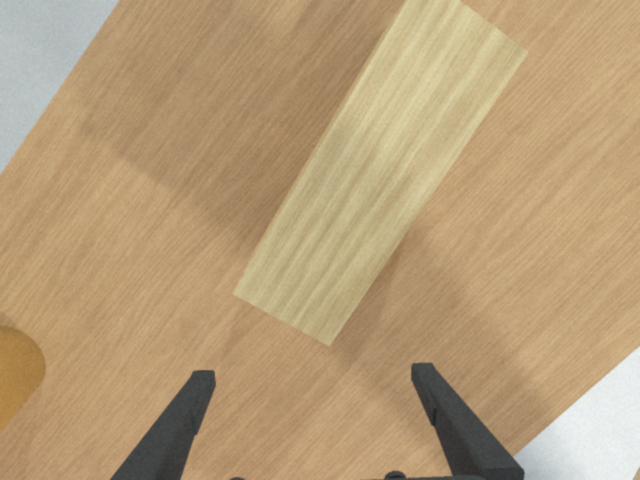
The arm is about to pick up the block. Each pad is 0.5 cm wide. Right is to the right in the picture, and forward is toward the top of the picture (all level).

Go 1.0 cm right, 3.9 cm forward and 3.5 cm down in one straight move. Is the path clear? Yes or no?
Yes
